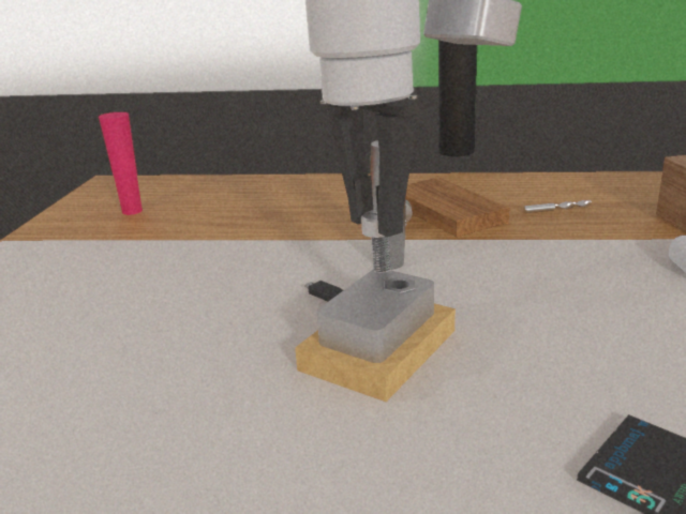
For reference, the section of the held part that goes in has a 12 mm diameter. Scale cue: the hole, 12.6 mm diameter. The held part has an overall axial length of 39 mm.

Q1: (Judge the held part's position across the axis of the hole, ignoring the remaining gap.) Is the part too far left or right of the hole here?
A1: left

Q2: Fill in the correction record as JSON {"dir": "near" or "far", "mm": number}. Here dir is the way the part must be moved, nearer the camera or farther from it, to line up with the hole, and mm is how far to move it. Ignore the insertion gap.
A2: {"dir": "near", "mm": 19.0}
